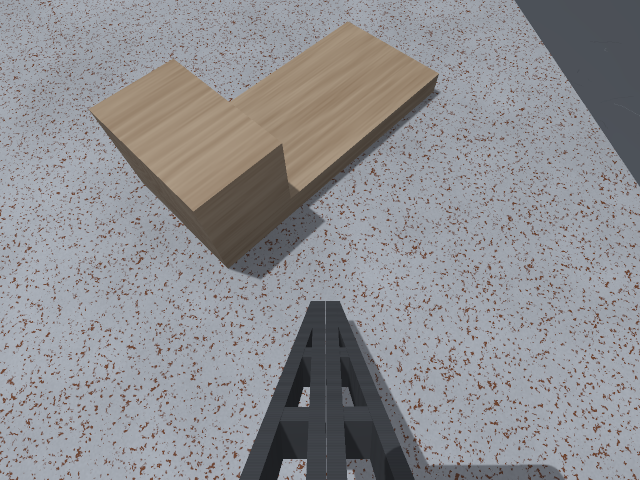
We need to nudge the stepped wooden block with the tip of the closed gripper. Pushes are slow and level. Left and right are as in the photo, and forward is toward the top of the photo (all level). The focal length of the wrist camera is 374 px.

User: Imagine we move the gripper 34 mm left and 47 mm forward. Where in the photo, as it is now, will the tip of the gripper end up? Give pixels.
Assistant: (234, 188)

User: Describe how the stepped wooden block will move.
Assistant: It slides, and turns clockwise by about 15° (seen from above).

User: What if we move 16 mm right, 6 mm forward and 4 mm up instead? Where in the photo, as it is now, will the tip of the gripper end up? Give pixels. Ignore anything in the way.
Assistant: (376, 290)

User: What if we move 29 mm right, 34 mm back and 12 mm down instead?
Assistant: (422, 435)
